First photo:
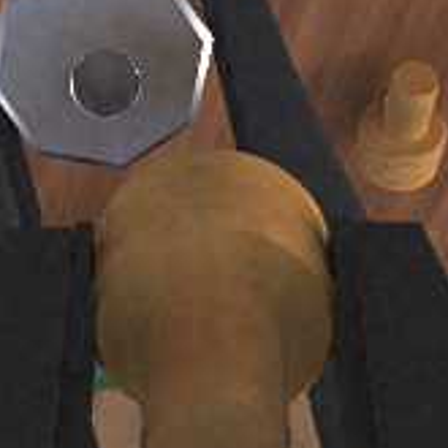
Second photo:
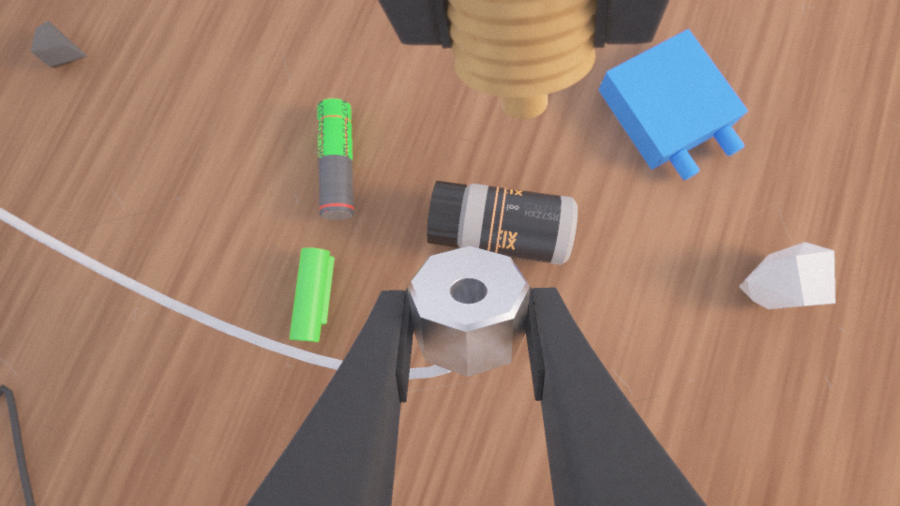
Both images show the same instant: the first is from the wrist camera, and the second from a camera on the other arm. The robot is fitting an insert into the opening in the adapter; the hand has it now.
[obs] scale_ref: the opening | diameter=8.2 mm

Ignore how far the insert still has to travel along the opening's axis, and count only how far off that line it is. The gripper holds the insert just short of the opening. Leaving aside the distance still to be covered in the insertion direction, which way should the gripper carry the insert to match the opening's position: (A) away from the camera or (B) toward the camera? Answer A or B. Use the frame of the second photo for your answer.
A
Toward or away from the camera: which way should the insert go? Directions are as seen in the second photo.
Away from the camera
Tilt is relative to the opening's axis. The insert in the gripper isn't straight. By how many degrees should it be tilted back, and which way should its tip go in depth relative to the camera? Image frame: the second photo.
10°, tip toward the camera
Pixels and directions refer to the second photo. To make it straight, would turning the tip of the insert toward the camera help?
Yes
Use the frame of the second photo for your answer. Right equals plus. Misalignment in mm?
9.9 mm
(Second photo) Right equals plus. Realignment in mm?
-9.9 mm
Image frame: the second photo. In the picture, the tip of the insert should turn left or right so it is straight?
left
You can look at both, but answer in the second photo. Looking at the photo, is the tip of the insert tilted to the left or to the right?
To the right.
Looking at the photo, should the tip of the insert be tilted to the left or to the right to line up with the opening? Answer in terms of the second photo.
To the left.
